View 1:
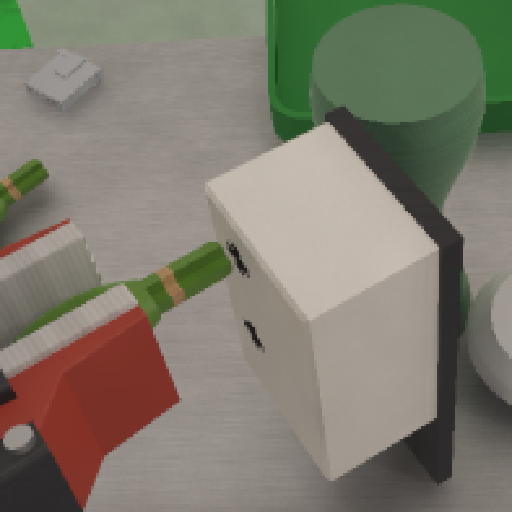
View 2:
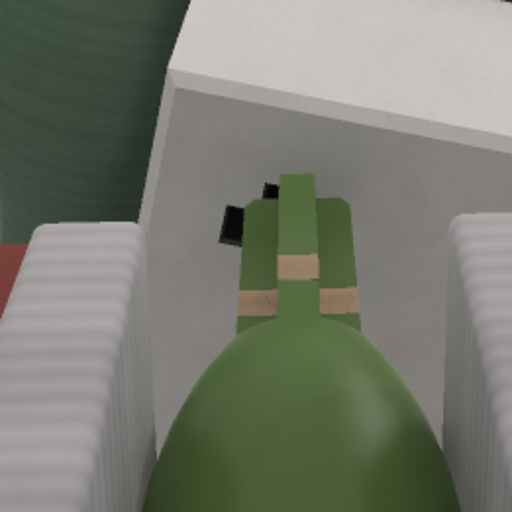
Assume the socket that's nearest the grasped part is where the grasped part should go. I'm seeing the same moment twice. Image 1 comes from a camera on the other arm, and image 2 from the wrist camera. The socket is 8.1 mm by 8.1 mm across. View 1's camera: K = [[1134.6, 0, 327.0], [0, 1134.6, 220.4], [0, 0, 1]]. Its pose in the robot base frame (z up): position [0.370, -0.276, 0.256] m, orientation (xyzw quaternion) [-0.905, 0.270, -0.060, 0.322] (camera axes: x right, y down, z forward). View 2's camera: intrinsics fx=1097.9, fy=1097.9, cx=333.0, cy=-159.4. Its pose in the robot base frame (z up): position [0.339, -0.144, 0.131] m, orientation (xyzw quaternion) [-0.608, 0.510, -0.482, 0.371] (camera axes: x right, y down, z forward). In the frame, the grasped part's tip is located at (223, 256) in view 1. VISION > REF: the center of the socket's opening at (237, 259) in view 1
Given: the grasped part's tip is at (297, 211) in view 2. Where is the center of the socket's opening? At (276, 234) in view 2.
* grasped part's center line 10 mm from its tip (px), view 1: (178, 281)
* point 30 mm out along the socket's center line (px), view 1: (98, 332)
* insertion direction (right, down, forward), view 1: [0.85, -0.45, 0.28]
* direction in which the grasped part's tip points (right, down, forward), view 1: [0.82, -0.47, 0.32]
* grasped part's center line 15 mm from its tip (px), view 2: (299, 351)
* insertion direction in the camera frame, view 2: [0.01, -0.26, 0.96]
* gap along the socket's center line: 3 mm
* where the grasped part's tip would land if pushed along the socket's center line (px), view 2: (299, 188)
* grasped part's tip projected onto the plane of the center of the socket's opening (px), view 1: (237, 249)

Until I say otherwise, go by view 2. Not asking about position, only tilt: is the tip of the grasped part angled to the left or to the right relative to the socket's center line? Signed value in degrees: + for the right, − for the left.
-3

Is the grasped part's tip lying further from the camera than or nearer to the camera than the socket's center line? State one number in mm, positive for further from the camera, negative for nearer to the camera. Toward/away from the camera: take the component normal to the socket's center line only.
-4

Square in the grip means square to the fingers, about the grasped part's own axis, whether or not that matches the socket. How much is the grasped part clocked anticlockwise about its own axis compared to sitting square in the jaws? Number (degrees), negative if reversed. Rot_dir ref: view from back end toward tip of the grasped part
0

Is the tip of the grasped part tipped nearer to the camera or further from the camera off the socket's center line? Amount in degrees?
1° further

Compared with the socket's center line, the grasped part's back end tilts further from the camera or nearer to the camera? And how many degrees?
1° nearer

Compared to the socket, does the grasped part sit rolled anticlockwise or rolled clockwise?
anticlockwise

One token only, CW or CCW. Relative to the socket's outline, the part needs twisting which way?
CW

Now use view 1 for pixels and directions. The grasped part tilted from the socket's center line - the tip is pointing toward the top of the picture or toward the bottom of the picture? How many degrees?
2° up
